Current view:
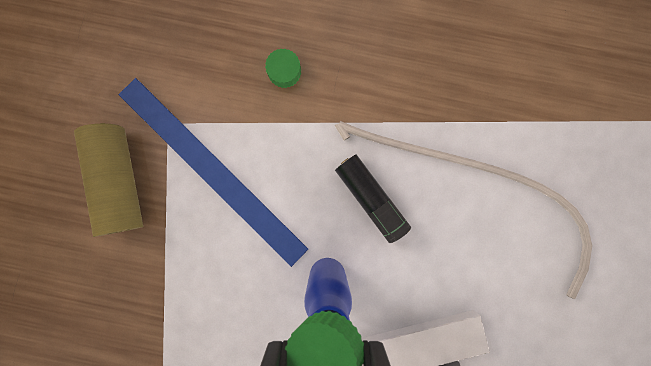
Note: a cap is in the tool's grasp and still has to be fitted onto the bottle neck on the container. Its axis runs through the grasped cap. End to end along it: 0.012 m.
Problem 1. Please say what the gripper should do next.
Tilt the cap's rear end 19° to the right, pivoting on its leading end. Move the cap 4 mm away from the viewer. Then push it straight on.
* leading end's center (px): (329, 347)
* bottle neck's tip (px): (328, 328)
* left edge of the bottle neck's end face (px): (307, 328)
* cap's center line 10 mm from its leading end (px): (321, 359)
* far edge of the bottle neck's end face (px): (329, 349)
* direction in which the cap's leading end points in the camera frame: [0.32, 0.04, 0.95]
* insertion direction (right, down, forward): [0.00, 0.05, 1.00]
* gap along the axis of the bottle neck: 27 mm
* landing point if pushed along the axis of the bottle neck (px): (329, 320)
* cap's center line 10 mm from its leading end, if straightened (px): (330, 360)
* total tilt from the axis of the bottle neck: 19°
